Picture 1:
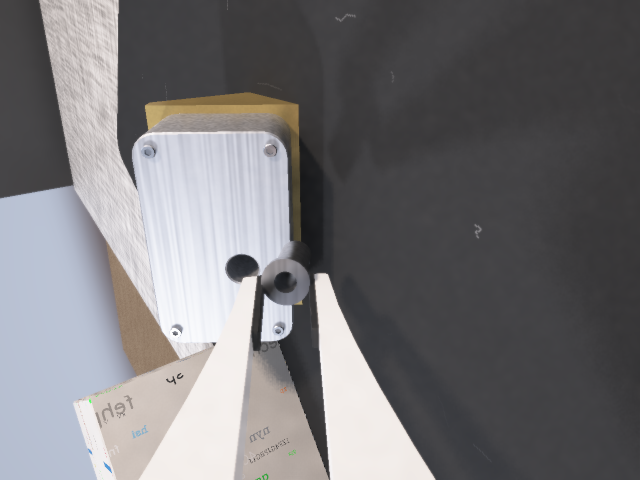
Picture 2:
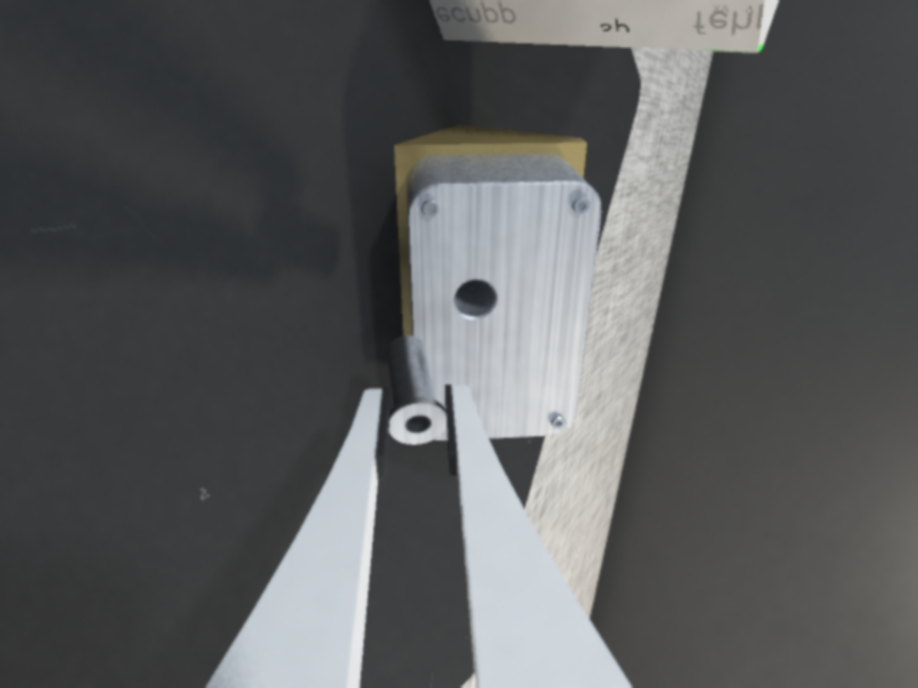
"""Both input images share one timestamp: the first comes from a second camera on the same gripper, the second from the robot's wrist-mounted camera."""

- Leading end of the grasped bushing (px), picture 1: (296, 255)
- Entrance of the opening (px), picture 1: (242, 269)
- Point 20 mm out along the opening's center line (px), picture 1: (235, 301)
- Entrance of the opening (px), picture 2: (475, 299)
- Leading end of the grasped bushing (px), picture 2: (405, 350)
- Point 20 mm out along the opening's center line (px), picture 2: (484, 337)
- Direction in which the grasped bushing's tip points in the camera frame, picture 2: [-0.17, -0.64, 0.75]
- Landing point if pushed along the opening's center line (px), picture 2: (405, 333)
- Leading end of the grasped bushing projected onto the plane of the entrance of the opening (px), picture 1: (296, 243)

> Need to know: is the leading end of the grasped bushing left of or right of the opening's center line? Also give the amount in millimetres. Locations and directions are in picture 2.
Left, 18.7 mm

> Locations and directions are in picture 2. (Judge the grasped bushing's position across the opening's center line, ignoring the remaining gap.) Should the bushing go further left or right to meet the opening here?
right

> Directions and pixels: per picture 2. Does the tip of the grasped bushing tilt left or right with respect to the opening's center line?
Left

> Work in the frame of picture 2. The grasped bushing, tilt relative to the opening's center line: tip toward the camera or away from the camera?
Toward

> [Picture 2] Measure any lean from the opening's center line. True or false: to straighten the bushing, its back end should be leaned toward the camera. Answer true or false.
true

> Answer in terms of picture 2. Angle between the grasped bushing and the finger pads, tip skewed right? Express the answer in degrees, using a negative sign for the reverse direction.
-7

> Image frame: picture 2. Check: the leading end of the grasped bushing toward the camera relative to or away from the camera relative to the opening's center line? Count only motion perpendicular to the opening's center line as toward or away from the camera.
Away

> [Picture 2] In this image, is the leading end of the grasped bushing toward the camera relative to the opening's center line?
No
